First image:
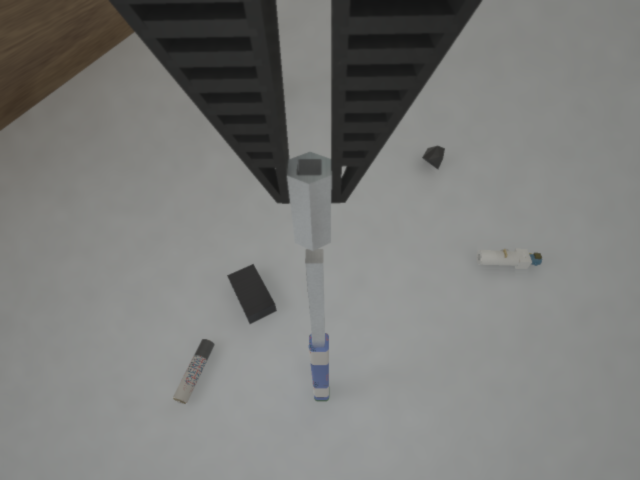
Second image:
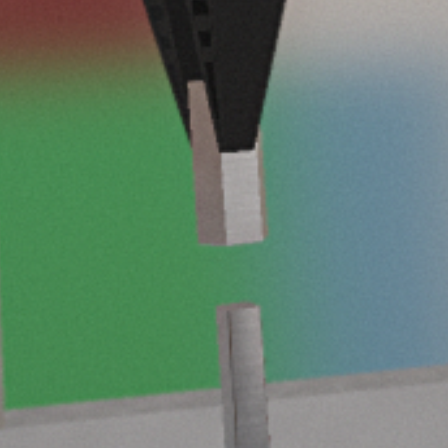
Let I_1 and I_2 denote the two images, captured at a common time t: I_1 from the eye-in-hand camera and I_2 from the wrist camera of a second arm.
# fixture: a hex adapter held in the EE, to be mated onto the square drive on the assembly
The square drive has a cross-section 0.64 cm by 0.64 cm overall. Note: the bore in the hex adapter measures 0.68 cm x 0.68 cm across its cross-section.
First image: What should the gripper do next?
It's lined up and straight, so slide it straight on.
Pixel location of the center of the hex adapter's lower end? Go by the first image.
(313, 235)
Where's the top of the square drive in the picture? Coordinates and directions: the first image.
(314, 256)
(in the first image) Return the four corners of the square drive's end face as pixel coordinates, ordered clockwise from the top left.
(305, 249), (323, 248), (323, 263), (305, 263)
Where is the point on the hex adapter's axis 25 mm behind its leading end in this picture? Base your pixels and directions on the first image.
(310, 177)
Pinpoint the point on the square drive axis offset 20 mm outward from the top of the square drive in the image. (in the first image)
(312, 217)
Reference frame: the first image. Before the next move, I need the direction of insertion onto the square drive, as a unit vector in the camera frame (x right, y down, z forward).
[0.02, 0.63, 0.78]
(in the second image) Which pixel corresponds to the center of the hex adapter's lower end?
(233, 240)
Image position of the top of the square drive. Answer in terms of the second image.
(237, 306)
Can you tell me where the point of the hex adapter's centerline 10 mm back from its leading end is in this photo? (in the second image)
(229, 183)
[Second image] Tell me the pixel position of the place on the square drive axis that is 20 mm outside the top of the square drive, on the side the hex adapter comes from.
(230, 191)
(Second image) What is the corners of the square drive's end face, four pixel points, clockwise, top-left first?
(214, 305), (248, 301), (261, 306), (227, 311)
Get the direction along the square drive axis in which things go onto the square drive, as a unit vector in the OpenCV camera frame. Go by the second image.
[0.07, 0.99, -0.13]
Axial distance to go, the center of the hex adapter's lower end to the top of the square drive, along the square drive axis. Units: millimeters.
11.4 mm
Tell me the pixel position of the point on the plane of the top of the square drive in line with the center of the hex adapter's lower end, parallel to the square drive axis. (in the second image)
(237, 306)
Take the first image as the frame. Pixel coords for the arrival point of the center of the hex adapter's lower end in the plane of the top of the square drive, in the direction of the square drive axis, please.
(314, 256)
